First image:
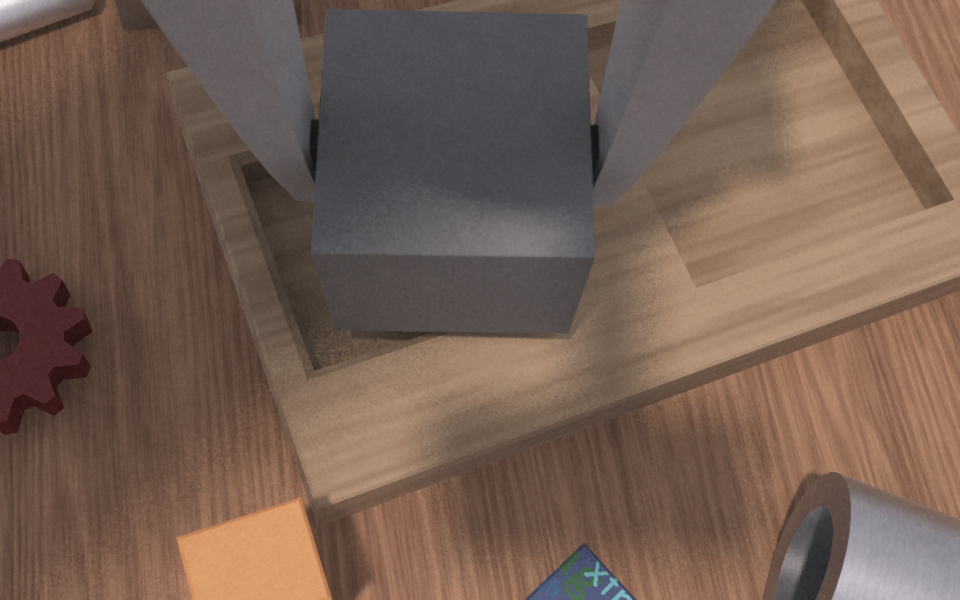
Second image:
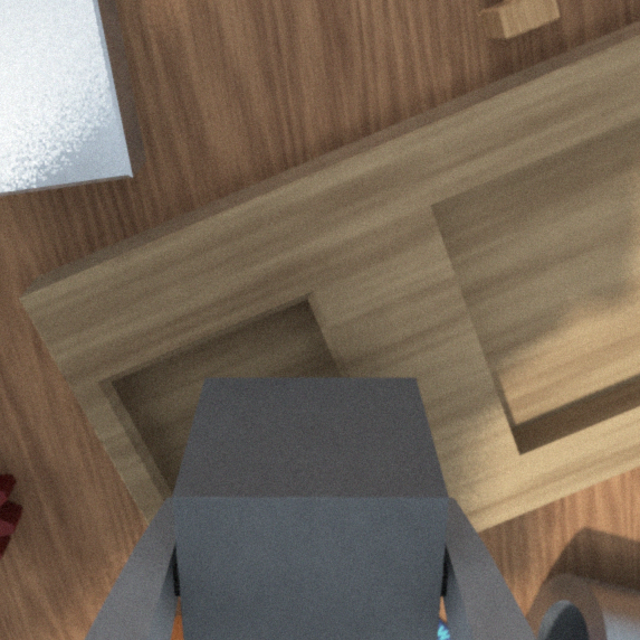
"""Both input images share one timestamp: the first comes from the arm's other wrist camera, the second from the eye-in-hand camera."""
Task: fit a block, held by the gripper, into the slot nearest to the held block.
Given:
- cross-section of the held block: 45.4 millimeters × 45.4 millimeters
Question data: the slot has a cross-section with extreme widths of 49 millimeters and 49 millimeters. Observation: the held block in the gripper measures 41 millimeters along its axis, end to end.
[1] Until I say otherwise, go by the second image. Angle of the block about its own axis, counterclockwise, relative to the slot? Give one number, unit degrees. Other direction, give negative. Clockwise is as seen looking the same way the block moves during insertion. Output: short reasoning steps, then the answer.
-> Across its leading end, its midline runs from [210, 466] to [410, 466]
Matched to the slot, that would run from [219, 497] to [405, 434]
So it's rolled about 22° clockwise
=> -22

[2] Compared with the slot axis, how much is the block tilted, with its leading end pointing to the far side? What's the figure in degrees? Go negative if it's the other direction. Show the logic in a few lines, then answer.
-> Leading end at [310, 466]
30 mm back along its center line: [310, 559]
If it were straight, that would be at [326, 550]
The difference has a component of 7.7 px to the far side
At about 4.47 px/mm, that's 7.7 / 4.47 = 1.7 mm
Its rear end leans asin(1.7 / 30) = 3° that way, so its leading end points to the near side
=> -3

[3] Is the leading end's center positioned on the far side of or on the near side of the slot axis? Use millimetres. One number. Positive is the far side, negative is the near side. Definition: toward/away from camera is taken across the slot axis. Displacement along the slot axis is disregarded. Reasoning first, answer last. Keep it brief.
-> The second image: leading end at [310, 466], slot at [251, 432]
The first image: leading end at [453, 224], slot at [388, 227]
Let g be the gap along the axis, d the offset away from the second image's camera, and s the offset to the right in the second image
s ≈ 12.5 mm
In the second image it looks 8.5 mm out along the axis: 0.47 g + 0.88 d - 0.06 s = 8.5
In the first image it looks 2.0 mm out along the axis: 0.45 g - 0.88 d + 0.15 s = 2.0
Solving: g = 10.2 mm, d = 5.1 mm
=> +5.1

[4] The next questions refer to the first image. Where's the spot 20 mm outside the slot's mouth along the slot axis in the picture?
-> [393, 181]

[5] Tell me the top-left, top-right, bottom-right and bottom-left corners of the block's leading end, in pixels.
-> [346, 122], [563, 126], [568, 333], [335, 330]

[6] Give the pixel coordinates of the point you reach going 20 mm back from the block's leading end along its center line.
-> [454, 182]

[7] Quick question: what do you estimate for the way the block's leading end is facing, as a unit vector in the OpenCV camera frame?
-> [-0.03, 0.33, 0.94]

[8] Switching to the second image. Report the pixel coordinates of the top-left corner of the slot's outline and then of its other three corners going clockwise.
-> [109, 385], [308, 302], [383, 475], [200, 550]

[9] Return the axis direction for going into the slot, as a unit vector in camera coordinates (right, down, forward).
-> [-0.10, -0.30, 0.95]

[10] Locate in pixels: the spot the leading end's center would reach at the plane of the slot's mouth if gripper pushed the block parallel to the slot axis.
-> [306, 443]

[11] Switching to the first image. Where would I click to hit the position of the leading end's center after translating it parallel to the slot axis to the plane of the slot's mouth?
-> [448, 246]
